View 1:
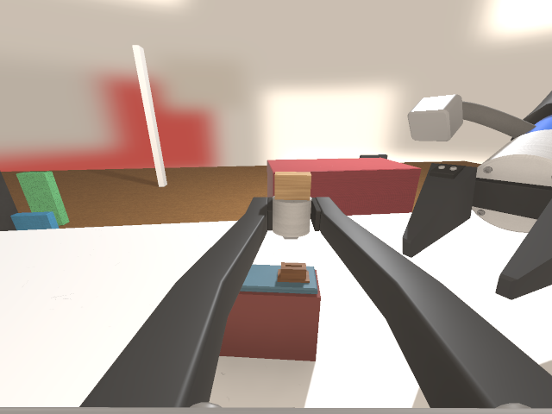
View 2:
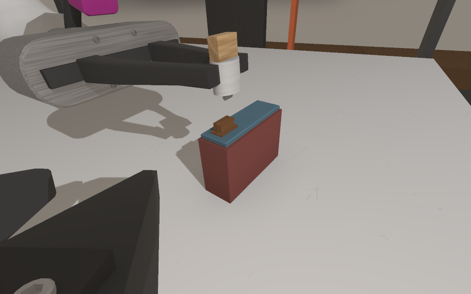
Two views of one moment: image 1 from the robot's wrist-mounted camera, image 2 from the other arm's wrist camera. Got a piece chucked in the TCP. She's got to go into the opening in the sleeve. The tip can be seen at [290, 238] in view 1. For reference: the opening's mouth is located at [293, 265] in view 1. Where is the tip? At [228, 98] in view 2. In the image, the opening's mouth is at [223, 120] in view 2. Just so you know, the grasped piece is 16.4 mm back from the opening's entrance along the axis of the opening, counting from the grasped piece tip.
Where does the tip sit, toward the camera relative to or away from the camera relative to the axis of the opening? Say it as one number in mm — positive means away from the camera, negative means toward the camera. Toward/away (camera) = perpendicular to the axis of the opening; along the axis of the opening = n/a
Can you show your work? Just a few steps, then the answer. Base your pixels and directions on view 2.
View 2: tip at [228, 98], opening at [223, 120]
View 1: tip at [290, 238], opening at [293, 265]
Let g be the gap along the axis, d the offset away from view 2's camera, and s the offset to the right in view 2
s ≈ 3.9 mm
In view 2 it looks 14.3 mm out along the axis: 0.89 g + 0.45 d - 0.01 s = 14.3
In view 1 it looks 15.6 mm out along the axis: 0.83 g - 0.37 d + 0.41 s = 15.6
Solving: g = 16.5 mm, d = -0.8 mm
Answer: -0.8
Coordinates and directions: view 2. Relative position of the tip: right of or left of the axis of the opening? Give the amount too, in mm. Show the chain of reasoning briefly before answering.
Tip at [228, 98], opening at [223, 120]
Gap along the axis ≈ 16.4 mm
Pushed straight in, it lands at [229, 120]
Its miss has a component of 5.5 px right
Scale that way ≈ 1.4 px/mm
Offset = 5.5 / 1.4 = 3.9 mm
Answer: 3.9 mm right
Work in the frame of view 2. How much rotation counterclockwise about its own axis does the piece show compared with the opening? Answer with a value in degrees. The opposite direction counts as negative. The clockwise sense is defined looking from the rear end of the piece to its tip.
1
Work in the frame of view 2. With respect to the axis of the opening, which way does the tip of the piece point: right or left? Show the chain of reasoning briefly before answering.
Tip at [228, 98]
30 mm back along its center line: [223, 51]
If it were straight, that would be at [225, 51]
The difference has a component of 1.8 px left
At about 1.67 px/mm, that's 1.8 / 1.67 = 1.1 mm
Its rear end leans asin(1.1 / 30) = 2° that way, so its tip points right
Answer: right
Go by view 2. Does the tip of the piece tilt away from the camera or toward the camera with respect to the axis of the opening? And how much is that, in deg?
1° toward
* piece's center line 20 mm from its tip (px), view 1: [291, 207]
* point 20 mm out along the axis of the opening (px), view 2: [221, 93]
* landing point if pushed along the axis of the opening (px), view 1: [290, 262]
